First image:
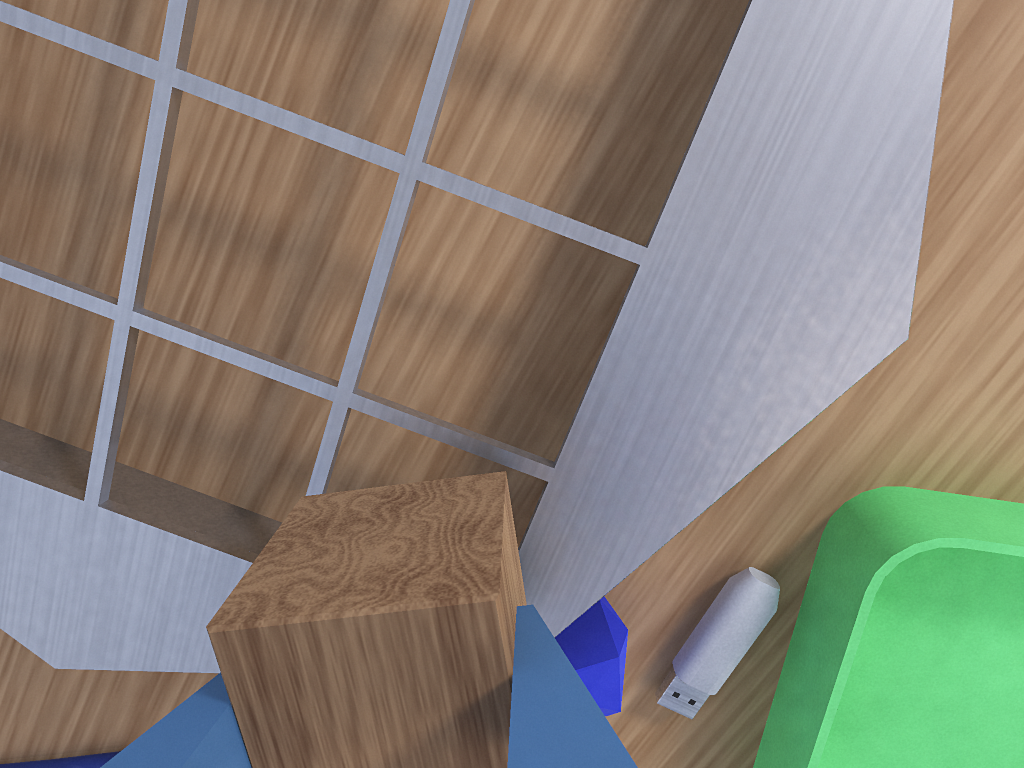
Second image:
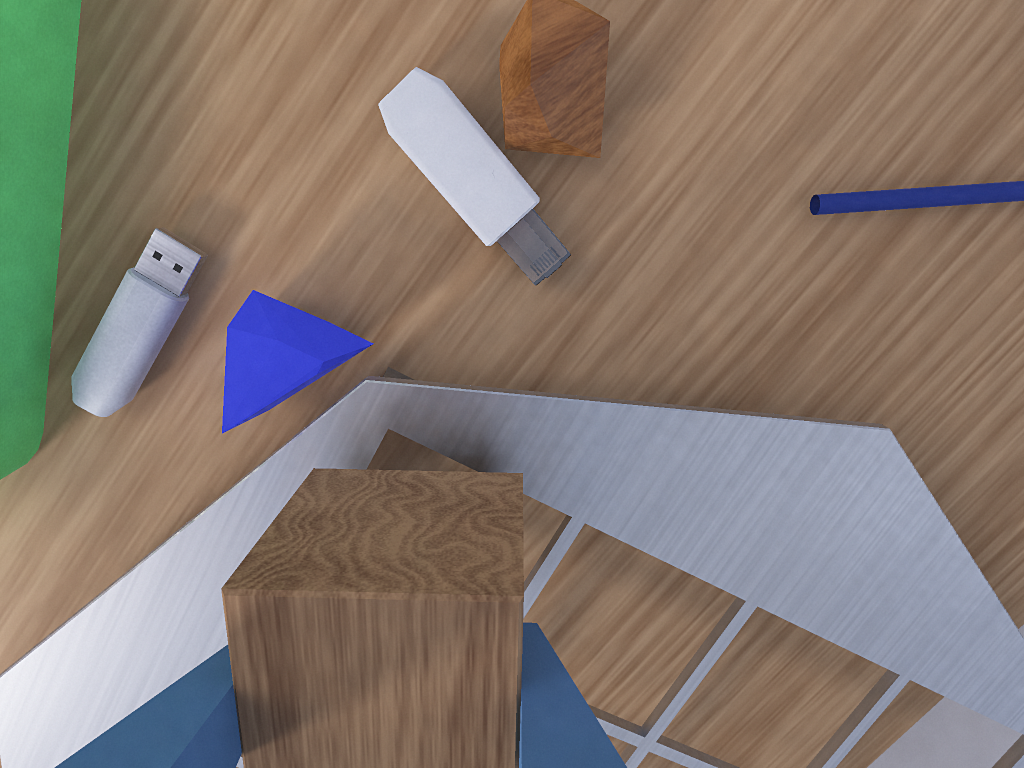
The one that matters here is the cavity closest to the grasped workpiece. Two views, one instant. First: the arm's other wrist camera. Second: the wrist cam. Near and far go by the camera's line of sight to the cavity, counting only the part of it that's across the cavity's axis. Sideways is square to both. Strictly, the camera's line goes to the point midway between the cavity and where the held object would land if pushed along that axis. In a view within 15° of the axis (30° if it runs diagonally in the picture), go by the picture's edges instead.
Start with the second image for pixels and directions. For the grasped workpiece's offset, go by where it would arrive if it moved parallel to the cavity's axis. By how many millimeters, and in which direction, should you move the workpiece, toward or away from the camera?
4.7 mm away from the camera
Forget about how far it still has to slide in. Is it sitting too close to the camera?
Yes
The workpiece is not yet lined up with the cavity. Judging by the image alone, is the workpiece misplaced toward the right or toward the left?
Toward the left
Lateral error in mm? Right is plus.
-3.3 mm
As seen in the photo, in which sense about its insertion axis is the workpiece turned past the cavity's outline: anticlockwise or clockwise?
anticlockwise
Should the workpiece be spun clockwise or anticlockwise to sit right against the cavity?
clockwise
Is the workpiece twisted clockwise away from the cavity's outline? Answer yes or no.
No
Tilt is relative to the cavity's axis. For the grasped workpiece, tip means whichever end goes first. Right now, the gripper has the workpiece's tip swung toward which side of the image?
Right
